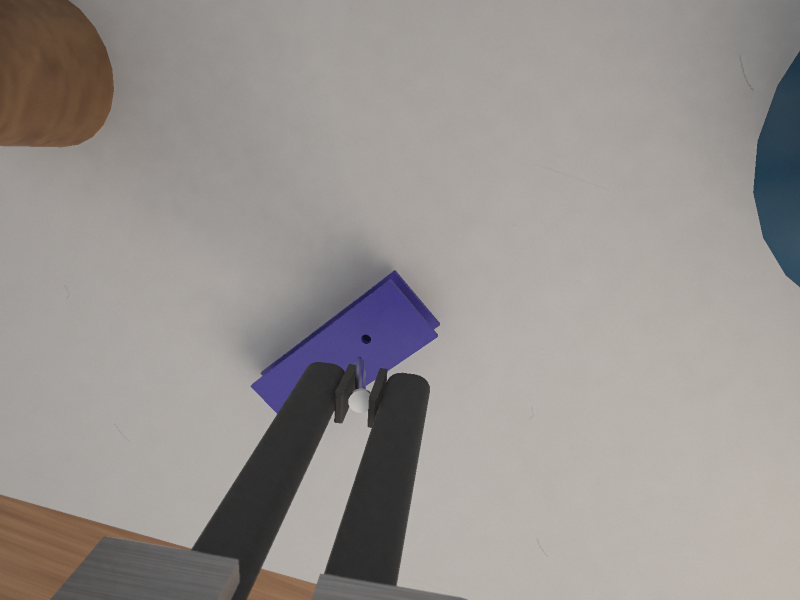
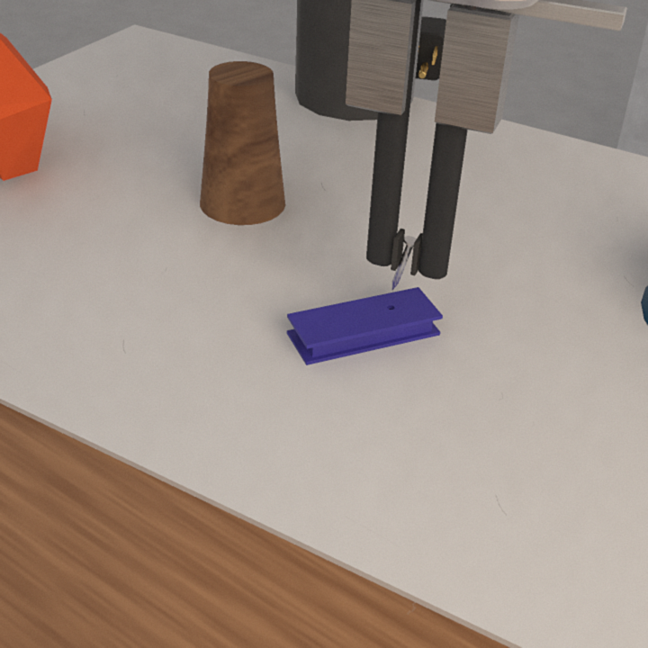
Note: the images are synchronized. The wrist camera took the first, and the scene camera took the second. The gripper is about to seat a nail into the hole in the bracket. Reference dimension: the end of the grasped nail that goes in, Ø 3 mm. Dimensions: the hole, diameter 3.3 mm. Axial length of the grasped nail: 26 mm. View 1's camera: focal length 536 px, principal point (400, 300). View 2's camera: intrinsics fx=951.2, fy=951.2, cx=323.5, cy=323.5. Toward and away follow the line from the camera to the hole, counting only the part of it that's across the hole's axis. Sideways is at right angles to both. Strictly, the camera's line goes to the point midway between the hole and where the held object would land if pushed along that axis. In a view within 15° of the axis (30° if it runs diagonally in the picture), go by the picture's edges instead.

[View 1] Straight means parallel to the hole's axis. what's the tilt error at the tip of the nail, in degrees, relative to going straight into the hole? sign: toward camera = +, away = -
-7°
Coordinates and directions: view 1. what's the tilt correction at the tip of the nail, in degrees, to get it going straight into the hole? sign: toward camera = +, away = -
+7°
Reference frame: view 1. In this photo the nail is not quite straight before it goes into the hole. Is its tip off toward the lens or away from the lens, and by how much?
Away from the lens, 7°
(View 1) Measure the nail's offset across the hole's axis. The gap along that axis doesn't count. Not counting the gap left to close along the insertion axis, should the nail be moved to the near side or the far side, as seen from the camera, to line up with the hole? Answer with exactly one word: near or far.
near
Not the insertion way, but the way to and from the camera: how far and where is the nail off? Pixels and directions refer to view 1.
1 mm too far from the camera
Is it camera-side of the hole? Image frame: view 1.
No.
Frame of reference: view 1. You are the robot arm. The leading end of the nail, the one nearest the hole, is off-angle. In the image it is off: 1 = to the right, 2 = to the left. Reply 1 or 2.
2
